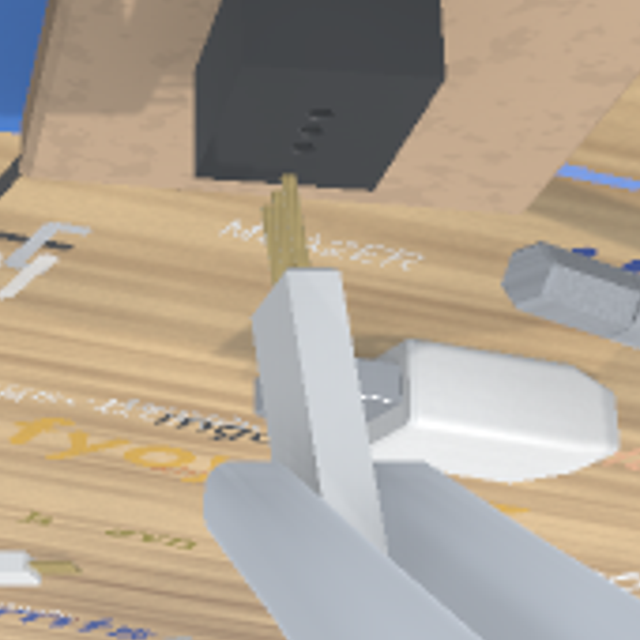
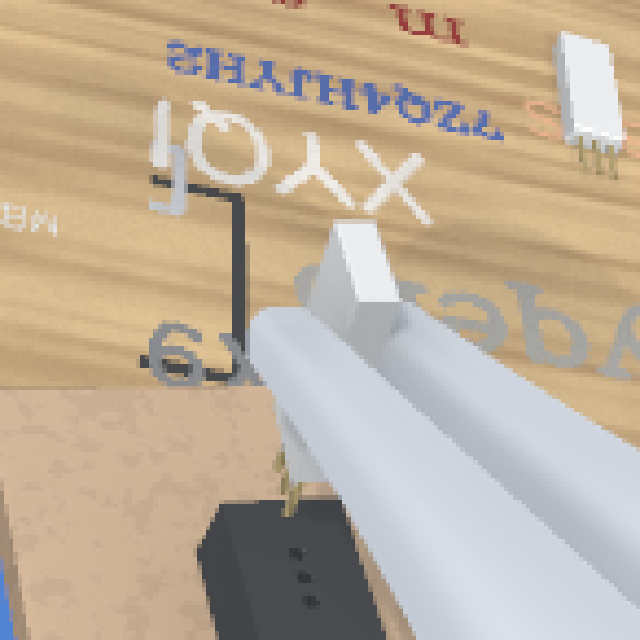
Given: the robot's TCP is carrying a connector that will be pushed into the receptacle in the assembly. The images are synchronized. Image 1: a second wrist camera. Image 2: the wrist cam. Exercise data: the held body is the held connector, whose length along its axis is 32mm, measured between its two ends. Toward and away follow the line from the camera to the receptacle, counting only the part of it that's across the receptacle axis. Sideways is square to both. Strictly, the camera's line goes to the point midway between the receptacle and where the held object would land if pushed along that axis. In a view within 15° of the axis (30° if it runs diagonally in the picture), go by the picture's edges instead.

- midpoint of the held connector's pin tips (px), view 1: [277, 192]
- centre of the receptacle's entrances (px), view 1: [311, 131]
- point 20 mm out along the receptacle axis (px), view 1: [321, 426]
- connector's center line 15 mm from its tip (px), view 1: [310, 398]
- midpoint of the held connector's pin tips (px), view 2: [282, 490]
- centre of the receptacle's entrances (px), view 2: [305, 576]
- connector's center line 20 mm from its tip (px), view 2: [333, 355]
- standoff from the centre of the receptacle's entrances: 0.3 mm
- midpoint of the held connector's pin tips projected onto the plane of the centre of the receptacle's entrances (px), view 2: [281, 492]
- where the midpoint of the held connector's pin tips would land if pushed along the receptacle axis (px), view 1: [277, 189]
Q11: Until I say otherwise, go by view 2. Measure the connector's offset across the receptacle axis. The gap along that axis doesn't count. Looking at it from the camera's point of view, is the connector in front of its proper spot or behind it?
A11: behind
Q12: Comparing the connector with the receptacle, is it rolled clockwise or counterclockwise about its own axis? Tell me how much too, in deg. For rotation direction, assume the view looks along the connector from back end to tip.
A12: 4° clockwise
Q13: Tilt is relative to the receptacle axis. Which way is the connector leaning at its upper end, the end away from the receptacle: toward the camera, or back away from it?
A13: Toward the camera
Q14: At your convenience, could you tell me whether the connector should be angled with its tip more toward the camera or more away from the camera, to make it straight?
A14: Toward
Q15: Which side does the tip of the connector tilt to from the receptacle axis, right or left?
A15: right
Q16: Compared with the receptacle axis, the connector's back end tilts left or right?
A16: left
